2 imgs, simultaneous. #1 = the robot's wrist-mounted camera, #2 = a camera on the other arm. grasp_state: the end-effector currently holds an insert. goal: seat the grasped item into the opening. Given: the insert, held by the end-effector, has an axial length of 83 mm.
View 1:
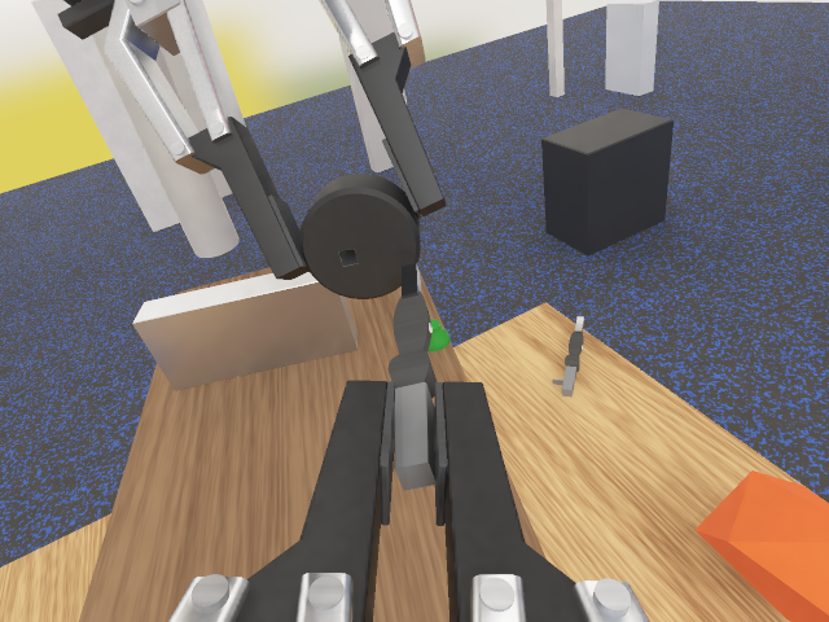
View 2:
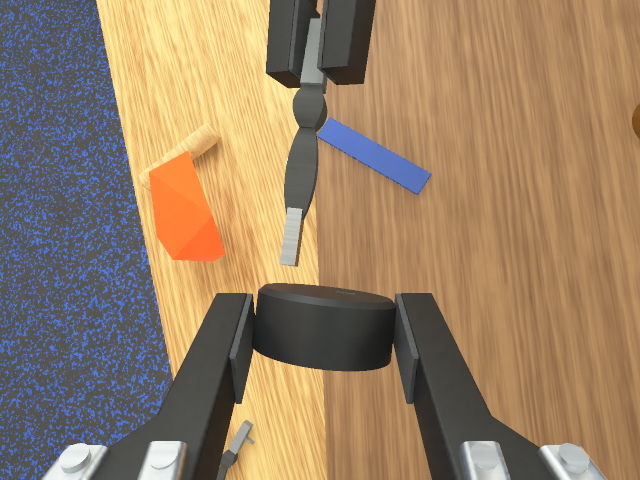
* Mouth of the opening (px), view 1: (348, 257)
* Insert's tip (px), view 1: (411, 270)
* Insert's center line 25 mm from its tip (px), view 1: (412, 312)
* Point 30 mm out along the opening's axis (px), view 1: (337, 301)
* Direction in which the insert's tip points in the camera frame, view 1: [-0.02, -0.55, 0.84]
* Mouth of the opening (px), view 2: (344, 293)
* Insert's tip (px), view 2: (288, 265)
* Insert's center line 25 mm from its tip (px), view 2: (299, 190)
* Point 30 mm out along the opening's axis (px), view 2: (355, 193)
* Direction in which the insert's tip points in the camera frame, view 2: [-0.13, 0.99, -0.10]
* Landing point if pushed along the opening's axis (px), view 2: (286, 283)
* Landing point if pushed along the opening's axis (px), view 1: (411, 263)
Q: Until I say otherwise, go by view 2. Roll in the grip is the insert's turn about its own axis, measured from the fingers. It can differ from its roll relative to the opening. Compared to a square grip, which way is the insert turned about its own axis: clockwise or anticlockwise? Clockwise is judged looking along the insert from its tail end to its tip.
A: Anticlockwise
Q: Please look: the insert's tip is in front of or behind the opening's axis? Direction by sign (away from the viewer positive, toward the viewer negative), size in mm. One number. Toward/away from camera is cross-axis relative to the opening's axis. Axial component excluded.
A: +10.7
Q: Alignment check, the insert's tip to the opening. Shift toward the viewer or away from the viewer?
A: Toward
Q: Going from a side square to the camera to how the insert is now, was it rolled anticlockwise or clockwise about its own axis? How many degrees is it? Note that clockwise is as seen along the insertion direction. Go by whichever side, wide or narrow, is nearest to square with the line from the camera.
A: Unclear from this view: probably between 32° clockwise and 1° clockwise. A closer look or another angle would help.
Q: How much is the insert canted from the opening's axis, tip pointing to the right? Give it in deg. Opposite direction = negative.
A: -1
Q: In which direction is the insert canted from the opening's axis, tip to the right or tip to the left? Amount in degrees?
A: Left, 1°
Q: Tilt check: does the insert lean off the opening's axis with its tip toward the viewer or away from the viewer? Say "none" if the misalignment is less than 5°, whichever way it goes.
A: none
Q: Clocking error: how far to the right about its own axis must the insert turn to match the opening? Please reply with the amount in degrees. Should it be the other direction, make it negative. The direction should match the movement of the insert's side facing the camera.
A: -3
